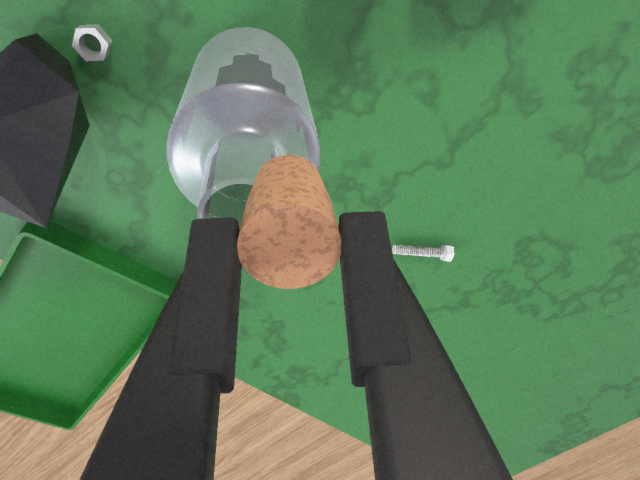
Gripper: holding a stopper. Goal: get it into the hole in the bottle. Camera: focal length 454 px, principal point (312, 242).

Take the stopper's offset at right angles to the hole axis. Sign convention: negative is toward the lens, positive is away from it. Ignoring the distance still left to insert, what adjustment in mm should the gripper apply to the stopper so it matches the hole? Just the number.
11.0

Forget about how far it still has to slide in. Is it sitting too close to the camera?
Yes

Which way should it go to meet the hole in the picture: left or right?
Left

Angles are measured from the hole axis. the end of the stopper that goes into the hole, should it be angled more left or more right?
left

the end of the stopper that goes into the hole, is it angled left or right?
right
